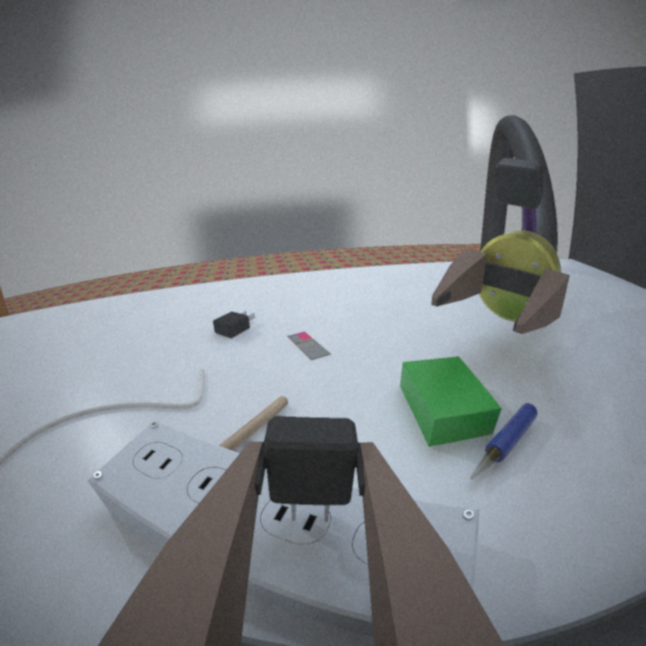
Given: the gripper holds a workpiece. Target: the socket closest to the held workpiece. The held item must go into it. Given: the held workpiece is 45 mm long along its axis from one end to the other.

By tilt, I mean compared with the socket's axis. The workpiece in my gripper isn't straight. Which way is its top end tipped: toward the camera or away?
Away from the camera.
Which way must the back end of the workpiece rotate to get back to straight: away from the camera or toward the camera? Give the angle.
Toward the camera, 4.7°
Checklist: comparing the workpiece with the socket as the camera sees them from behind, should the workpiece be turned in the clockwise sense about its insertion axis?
Yes
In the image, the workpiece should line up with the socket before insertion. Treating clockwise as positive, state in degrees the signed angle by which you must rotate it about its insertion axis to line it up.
+20.8°
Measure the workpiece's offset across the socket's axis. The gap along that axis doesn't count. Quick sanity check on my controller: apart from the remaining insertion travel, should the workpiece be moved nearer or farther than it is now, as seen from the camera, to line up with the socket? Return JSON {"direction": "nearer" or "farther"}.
{"direction": "farther"}
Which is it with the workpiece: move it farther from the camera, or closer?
Move it farther from the camera, 1 mm.
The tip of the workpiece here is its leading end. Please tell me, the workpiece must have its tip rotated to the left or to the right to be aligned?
To the right.
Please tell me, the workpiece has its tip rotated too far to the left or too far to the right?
Too far to the left.
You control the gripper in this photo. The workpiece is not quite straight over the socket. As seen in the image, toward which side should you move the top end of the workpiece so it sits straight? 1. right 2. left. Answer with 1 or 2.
2
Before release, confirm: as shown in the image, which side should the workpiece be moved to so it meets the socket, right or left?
Left
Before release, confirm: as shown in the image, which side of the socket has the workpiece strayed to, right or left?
Right
